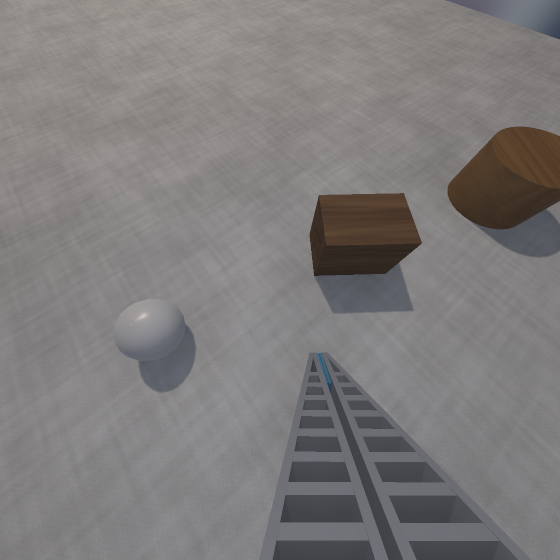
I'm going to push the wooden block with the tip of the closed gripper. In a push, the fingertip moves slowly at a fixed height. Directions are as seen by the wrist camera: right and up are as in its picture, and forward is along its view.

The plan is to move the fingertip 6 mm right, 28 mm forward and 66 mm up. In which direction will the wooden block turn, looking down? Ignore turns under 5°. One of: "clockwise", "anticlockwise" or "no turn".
clockwise

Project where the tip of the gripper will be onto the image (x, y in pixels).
[319, 253]

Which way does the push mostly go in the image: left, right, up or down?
up
